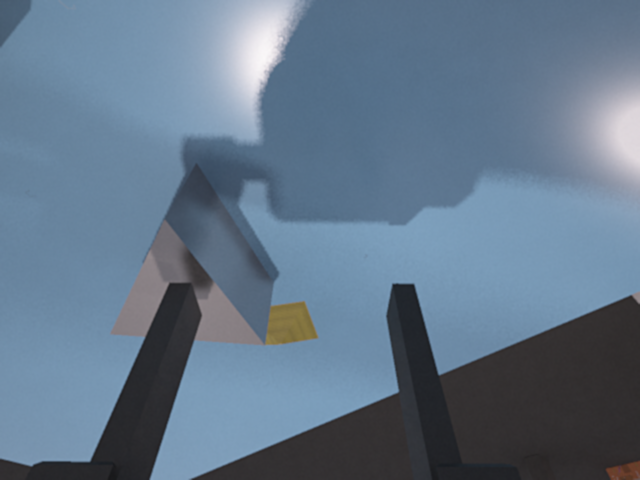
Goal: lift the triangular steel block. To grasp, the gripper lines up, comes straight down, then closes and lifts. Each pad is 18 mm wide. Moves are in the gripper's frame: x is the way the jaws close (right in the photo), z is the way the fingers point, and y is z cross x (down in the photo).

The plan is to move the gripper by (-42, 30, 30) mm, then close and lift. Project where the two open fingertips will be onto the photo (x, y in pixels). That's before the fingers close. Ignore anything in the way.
(141, 290) and (285, 290)

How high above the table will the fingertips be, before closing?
13 mm

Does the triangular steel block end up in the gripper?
No.

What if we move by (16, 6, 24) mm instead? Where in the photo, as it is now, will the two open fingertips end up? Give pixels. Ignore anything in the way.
(253, 262) and (415, 263)

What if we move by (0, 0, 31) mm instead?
(217, 240) and (378, 241)

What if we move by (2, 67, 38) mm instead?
(244, 323) and (367, 323)

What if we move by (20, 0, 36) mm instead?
(264, 233) and (421, 234)

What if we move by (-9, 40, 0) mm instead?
(198, 357) and (356, 358)
